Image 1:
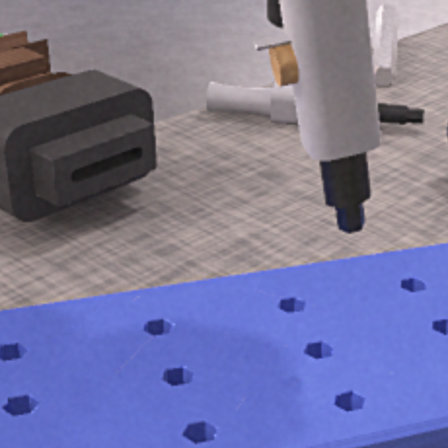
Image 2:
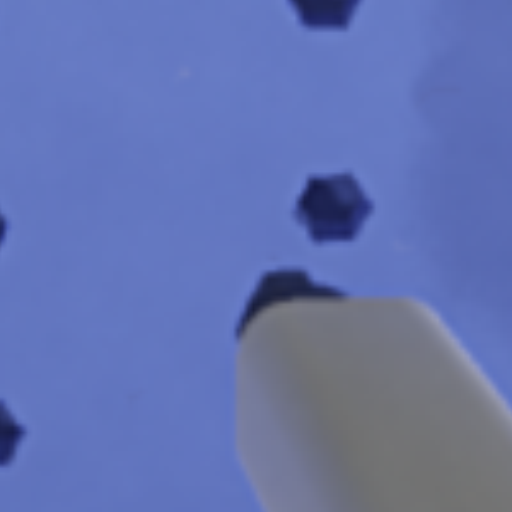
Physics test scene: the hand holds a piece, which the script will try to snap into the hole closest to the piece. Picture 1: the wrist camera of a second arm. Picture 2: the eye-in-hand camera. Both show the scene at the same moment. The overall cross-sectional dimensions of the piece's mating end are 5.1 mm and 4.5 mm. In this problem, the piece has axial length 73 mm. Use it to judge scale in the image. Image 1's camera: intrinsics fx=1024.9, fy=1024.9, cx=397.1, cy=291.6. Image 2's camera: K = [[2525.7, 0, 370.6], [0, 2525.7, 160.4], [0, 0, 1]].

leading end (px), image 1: [352, 226]
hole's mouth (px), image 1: [318, 349]
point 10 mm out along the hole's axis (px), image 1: [320, 306]
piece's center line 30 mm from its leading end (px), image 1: [331, 68]
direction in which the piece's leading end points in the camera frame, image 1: [0.08, 0.82, 0.57]
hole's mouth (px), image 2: [332, 209]
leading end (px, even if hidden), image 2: [282, 300]
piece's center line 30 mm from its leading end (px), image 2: [394, 478]
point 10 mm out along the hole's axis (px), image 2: [339, 247]
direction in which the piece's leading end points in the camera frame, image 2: [-0.23, -0.27, 0.94]
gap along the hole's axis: 27.2 mm
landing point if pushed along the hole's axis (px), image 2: [270, 187]
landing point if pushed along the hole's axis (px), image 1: [344, 351]
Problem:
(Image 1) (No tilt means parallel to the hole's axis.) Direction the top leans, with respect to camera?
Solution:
Toward the camera.
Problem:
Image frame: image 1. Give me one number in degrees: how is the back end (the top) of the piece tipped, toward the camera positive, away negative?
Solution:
+2.4°
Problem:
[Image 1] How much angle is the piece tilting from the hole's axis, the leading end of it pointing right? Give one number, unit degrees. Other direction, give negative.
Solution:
9.2
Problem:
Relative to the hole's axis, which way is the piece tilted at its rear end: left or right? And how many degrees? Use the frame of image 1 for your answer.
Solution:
left, 9.2°
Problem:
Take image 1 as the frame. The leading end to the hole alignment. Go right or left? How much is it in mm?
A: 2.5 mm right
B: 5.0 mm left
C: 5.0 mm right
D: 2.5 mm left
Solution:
B
